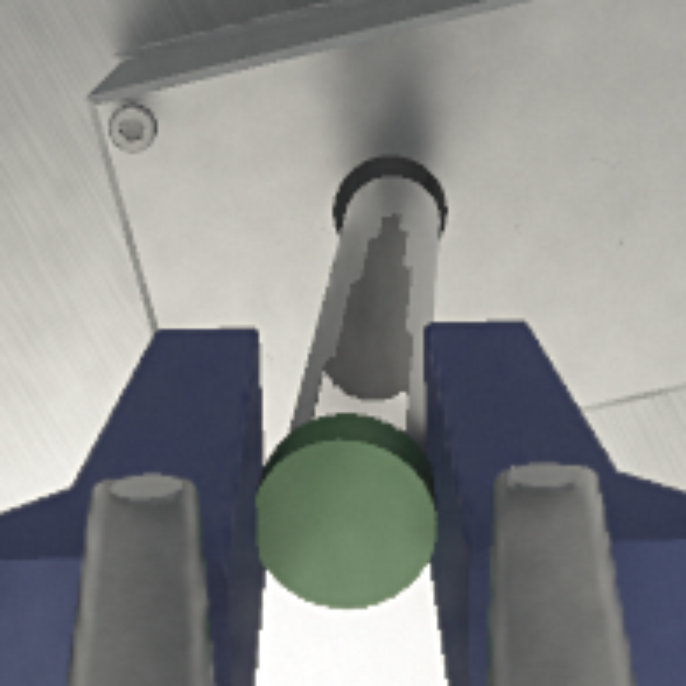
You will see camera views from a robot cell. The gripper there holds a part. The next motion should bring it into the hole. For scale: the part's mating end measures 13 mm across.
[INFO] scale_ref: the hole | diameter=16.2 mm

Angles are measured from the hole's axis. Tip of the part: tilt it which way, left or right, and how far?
4° to the left
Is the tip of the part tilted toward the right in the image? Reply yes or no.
yes
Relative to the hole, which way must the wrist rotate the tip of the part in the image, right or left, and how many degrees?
Left, 4 degrees
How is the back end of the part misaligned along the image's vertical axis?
Tilted down
